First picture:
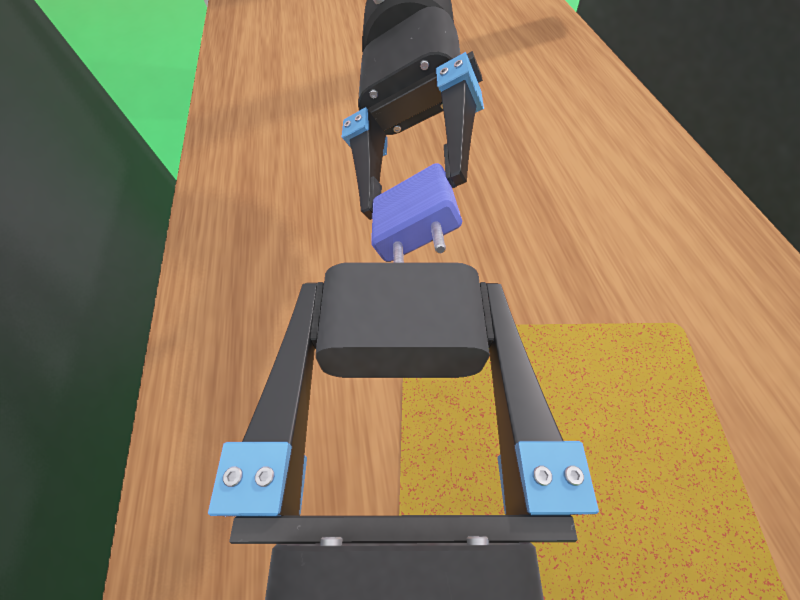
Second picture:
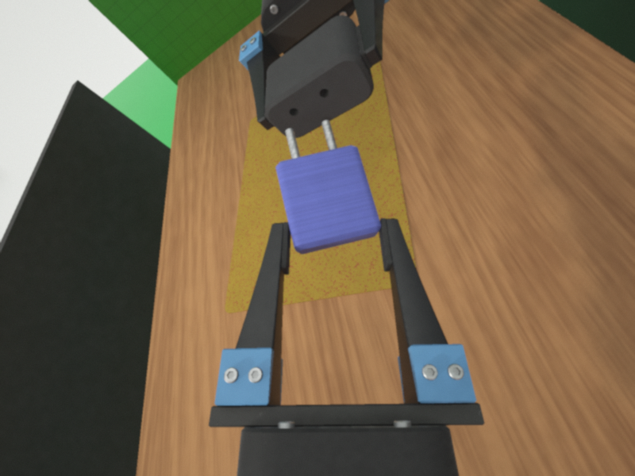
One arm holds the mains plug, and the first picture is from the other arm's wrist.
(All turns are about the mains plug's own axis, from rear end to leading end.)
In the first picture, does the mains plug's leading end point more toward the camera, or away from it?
Toward
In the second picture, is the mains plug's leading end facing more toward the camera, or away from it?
Away
